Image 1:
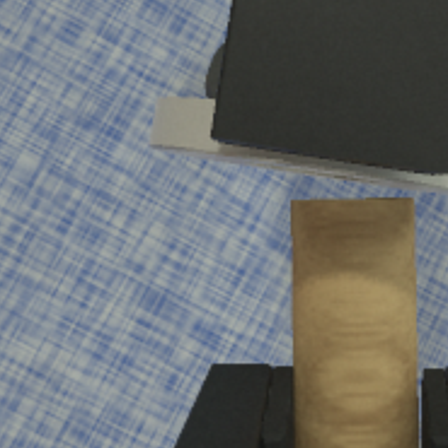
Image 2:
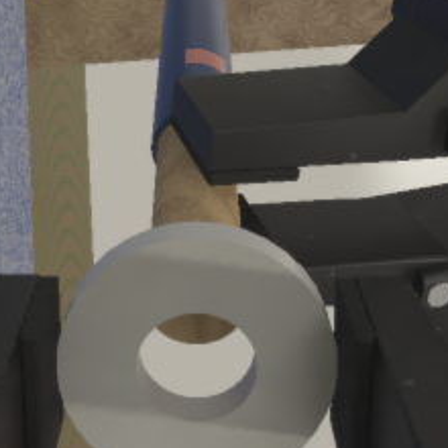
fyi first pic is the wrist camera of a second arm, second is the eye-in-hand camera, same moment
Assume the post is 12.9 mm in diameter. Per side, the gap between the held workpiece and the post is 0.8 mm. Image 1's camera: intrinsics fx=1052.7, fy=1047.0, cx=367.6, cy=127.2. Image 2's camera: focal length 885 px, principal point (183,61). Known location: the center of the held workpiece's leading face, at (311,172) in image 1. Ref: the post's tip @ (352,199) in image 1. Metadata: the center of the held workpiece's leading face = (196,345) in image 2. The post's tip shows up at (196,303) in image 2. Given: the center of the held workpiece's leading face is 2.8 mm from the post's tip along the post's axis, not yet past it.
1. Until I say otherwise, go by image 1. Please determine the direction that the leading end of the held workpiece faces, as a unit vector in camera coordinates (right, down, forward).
[-0.15, 0.99, -0.07]
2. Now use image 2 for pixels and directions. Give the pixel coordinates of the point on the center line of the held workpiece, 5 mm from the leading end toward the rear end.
(196,368)
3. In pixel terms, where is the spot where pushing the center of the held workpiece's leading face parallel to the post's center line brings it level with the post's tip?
(196,330)
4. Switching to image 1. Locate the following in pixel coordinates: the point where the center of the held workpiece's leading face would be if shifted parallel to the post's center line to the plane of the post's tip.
(311,200)
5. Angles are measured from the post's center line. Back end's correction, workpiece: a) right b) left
b
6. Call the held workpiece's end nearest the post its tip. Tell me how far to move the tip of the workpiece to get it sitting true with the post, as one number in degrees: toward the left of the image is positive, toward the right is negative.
-9°
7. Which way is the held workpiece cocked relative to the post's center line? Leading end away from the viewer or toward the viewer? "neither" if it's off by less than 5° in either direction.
neither
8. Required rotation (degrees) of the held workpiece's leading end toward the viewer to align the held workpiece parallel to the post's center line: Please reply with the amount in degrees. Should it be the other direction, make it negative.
-1
